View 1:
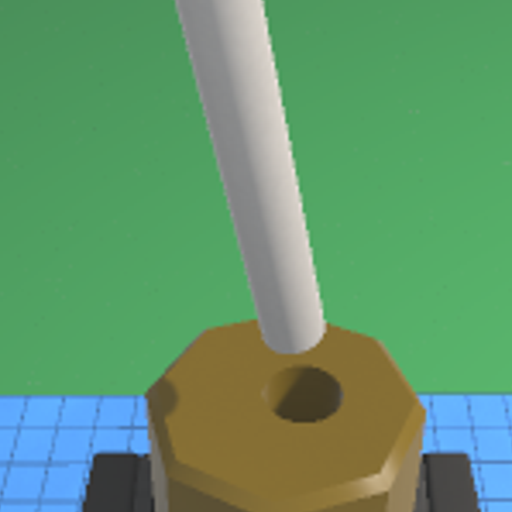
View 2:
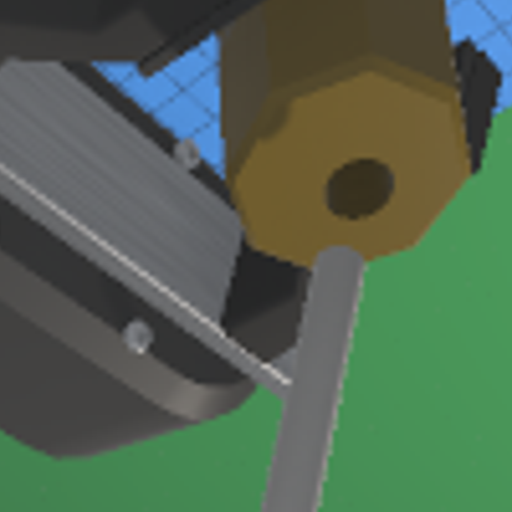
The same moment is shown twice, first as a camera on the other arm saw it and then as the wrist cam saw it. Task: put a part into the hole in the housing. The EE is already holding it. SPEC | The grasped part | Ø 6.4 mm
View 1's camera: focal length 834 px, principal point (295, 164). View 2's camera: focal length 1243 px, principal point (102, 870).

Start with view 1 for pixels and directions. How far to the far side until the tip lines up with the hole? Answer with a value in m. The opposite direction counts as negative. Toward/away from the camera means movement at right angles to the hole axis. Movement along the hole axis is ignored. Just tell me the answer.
0.0031
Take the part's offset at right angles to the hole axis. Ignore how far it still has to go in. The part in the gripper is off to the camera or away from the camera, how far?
To the camera, 3.1 mm.
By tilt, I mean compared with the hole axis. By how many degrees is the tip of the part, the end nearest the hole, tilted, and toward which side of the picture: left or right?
10° to the right
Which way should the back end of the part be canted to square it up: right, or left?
It should be canted right.
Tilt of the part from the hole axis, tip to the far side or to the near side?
far side
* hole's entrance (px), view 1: (303, 393)
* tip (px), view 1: (293, 329)
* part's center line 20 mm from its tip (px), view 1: (257, 172)
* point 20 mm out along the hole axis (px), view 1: (309, 242)
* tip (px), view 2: (339, 267)
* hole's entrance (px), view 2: (359, 189)
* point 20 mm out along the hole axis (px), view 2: (371, 309)
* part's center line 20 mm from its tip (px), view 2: (314, 388)
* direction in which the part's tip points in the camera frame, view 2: [0.22, -0.90, 0.37]
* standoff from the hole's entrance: 0.0116 m
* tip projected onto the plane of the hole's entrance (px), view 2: (333, 199)
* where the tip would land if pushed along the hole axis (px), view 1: (291, 413)
